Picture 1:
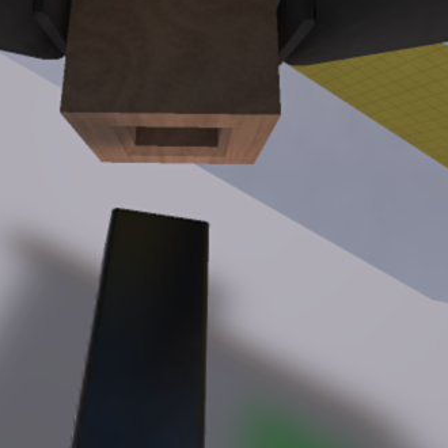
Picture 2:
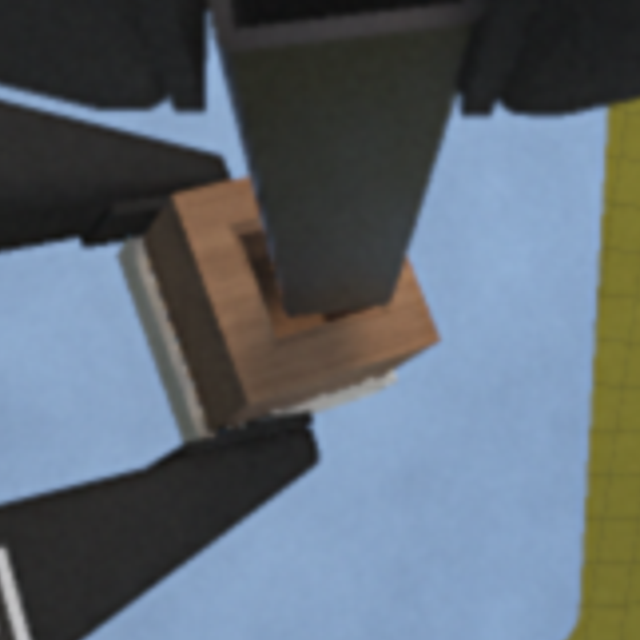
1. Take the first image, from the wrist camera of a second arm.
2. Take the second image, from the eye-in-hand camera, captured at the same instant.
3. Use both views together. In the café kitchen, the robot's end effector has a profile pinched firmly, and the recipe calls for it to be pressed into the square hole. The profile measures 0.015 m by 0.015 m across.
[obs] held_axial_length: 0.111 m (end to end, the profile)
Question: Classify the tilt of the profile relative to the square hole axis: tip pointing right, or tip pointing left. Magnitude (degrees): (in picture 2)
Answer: Right, 19°

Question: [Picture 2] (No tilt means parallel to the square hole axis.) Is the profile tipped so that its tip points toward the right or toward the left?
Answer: Its tip points toward the right.

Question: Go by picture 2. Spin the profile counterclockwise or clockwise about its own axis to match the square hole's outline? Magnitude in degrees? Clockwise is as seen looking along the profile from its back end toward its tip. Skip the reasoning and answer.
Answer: Counterclockwise, 13°

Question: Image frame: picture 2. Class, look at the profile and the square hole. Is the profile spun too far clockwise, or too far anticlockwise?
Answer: clockwise

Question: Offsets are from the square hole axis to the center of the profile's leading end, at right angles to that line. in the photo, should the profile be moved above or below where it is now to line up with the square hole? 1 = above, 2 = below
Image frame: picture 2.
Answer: 1

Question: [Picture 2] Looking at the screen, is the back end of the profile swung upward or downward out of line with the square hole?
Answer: downward

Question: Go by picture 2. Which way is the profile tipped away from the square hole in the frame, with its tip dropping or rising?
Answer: rising

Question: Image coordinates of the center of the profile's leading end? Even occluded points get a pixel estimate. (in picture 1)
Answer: (154, 236)

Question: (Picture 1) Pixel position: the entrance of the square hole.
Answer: (174, 143)

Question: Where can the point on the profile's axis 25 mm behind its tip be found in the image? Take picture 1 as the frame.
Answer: (135, 418)

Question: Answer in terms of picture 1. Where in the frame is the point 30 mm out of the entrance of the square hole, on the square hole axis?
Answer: (169, 323)

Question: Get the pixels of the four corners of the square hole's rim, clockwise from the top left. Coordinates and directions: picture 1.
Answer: (122, 129), (222, 130), (217, 154), (134, 153)

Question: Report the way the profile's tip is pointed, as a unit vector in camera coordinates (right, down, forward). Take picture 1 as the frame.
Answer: [0.04, -0.77, 0.64]

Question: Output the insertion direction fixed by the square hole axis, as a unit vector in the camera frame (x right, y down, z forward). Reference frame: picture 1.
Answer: [0.02, -0.95, 0.31]

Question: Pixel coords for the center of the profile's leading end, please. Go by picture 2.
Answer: (332, 257)

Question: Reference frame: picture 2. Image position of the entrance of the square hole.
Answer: (310, 269)

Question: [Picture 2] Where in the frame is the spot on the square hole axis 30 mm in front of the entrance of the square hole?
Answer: (385, 198)

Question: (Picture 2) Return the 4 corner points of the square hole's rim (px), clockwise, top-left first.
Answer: (241, 232), (338, 206), (377, 305), (280, 335)

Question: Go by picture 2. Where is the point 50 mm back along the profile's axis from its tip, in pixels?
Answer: (333, 170)

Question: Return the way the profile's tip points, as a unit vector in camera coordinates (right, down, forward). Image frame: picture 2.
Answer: [-0.04, 0.17, 0.99]

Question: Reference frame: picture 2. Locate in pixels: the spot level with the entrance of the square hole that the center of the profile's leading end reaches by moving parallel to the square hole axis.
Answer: (294, 292)

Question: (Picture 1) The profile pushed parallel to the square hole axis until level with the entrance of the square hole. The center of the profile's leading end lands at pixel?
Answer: (158, 137)
